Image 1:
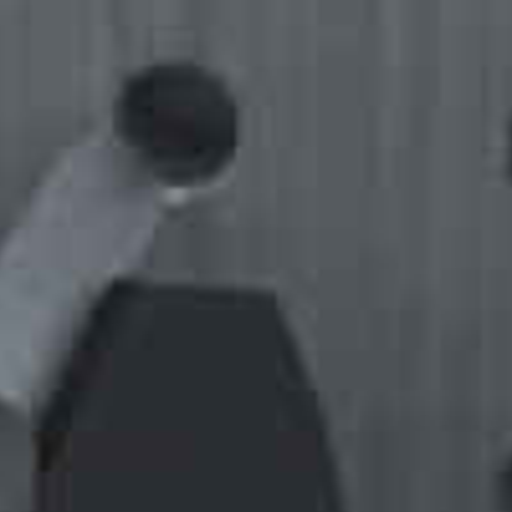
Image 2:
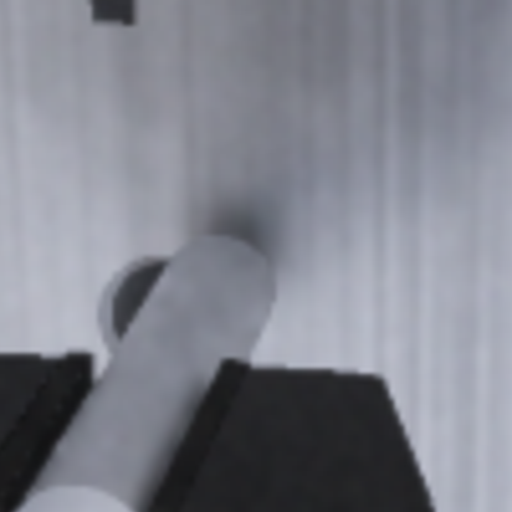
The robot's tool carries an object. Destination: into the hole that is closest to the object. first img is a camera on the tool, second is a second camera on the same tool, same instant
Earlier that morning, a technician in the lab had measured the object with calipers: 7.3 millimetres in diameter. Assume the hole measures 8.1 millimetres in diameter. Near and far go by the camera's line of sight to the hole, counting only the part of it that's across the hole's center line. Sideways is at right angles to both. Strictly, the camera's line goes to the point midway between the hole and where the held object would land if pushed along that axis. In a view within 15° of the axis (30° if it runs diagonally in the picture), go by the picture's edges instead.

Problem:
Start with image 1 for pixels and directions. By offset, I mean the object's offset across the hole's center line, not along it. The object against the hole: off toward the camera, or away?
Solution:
away
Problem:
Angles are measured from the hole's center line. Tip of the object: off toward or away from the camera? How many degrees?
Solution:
Toward, 2°
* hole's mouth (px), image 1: [174, 130]
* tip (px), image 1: [108, 190]
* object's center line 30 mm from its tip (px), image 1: [12, 365]
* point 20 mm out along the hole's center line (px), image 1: [124, 219]
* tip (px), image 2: [220, 288]
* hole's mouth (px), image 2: [169, 323]
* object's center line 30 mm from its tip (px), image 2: [125, 464]
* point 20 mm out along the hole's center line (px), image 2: [104, 446]
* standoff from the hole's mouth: 2.4 mm
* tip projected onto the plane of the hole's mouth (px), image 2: [226, 275]
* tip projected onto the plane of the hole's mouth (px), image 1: [114, 180]
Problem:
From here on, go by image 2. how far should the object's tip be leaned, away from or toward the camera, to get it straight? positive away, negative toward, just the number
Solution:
-2°
